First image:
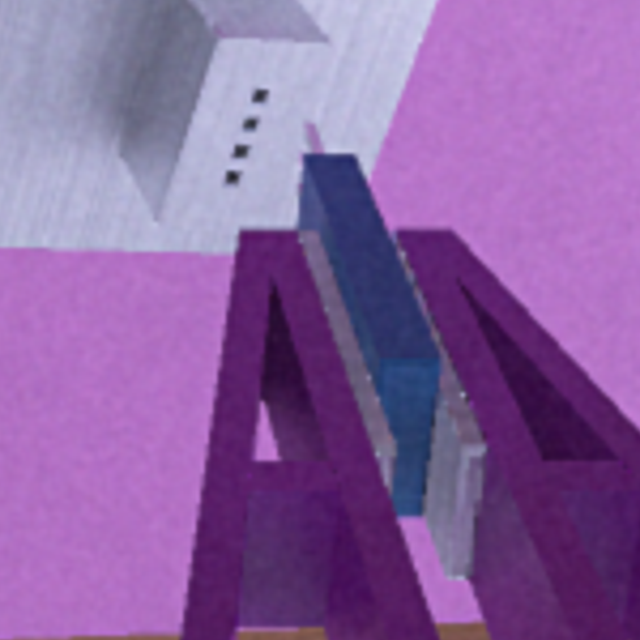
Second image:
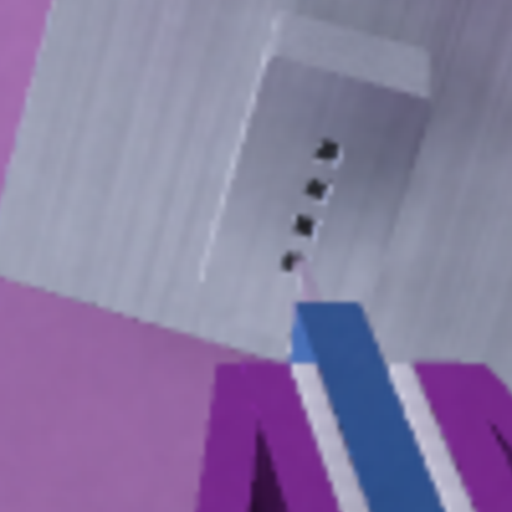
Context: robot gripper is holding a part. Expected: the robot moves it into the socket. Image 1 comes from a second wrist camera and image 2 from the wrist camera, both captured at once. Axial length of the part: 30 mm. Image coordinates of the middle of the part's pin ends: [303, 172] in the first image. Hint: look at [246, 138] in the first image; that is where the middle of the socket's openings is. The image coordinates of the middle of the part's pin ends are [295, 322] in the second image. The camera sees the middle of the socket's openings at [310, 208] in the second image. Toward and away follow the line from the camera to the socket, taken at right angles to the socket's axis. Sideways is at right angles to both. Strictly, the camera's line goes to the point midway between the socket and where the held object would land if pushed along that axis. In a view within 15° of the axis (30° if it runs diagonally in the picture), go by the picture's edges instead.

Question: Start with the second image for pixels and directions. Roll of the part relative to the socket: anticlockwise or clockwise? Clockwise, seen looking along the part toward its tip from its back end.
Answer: Anticlockwise
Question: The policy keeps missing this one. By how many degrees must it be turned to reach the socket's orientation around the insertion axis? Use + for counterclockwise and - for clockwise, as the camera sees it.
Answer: -11.9°
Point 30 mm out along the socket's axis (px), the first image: [427, 410]
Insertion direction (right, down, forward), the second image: [0.24, -0.27, 0.93]
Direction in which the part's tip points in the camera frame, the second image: [0.01, -0.38, 0.92]
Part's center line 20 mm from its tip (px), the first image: [363, 336]
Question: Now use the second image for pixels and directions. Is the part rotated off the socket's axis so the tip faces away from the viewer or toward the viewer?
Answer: Toward
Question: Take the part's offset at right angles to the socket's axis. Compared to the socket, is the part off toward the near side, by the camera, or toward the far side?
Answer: Toward the far side, 3.4 mm.
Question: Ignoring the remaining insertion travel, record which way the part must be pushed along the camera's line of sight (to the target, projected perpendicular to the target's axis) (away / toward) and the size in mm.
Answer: Toward, 3.4 mm
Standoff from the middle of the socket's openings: 9.1 mm
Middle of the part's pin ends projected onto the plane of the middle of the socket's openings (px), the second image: [301, 260]
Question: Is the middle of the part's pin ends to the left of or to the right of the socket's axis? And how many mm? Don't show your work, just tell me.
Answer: Left, 0.2 mm
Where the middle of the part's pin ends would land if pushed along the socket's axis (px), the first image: [254, 101]
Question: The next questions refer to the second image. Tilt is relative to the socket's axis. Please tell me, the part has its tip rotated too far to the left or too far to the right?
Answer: Too far to the left.
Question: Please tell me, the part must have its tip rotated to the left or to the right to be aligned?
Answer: To the right.
